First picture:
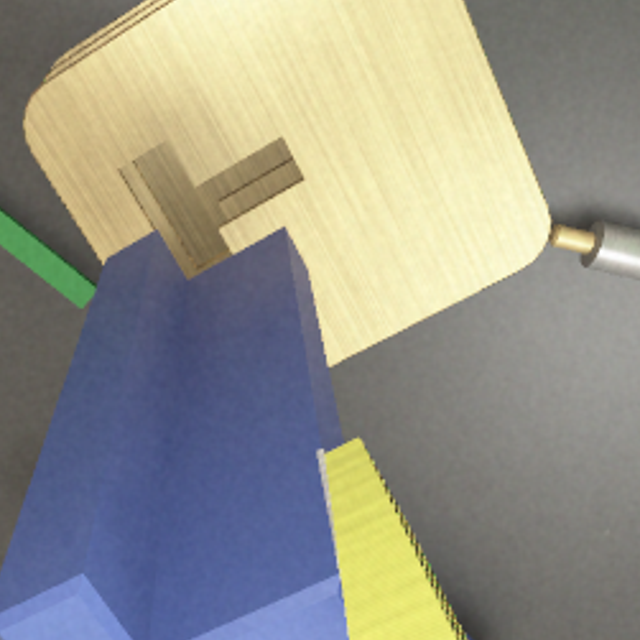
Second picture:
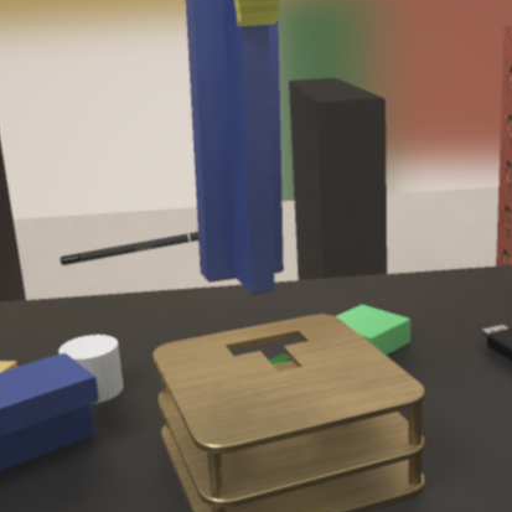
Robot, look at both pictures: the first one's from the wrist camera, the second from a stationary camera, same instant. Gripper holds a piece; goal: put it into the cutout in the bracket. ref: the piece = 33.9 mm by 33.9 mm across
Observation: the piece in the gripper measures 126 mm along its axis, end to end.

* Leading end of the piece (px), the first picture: (221, 287)
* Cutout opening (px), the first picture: (224, 198)
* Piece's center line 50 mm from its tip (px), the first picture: (219, 384)
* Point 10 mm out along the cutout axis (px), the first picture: (224, 210)
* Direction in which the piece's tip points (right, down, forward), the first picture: [0.05, -0.50, 0.86]
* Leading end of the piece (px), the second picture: (250, 281)
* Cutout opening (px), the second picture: (275, 352)
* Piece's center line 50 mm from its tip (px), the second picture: (245, 163)
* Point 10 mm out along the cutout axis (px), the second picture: (274, 330)
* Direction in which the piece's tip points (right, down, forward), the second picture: [0.02, 0.96, 0.27]
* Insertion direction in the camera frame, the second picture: [0.05, 0.96, 0.28]
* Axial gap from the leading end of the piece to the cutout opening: 32 mm
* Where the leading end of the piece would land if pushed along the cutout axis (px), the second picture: (254, 351)
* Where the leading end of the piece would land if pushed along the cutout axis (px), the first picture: (220, 239)
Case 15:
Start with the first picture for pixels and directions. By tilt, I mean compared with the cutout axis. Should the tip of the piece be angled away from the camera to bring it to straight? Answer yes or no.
no
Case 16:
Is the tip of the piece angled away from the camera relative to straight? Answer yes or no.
yes
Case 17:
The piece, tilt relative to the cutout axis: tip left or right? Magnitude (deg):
Right, 1°
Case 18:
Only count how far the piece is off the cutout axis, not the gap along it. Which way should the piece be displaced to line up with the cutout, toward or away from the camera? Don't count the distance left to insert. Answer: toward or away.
toward
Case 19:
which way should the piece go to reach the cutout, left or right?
right
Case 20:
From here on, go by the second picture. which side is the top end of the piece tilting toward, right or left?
right
